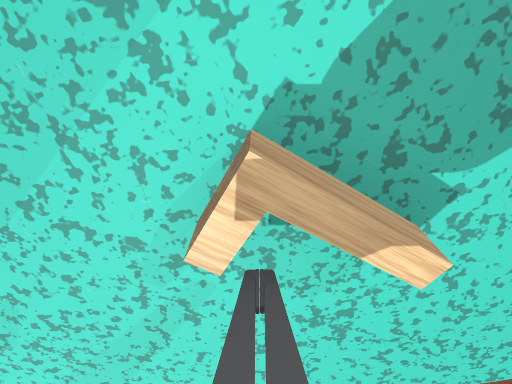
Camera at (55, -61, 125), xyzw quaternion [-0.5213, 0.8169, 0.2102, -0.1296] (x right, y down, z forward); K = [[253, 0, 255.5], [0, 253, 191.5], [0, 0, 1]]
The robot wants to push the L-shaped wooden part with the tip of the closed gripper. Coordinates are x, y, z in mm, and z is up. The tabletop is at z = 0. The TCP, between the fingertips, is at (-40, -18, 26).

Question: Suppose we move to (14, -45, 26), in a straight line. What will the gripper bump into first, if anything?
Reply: The L-shaped wooden part

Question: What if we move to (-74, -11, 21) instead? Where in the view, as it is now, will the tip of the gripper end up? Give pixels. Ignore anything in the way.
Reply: (273, 306)

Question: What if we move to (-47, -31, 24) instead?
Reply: (286, 272)

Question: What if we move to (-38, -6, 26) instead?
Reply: (238, 276)

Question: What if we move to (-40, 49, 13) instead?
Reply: (164, 289)

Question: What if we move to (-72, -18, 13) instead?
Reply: (280, 290)
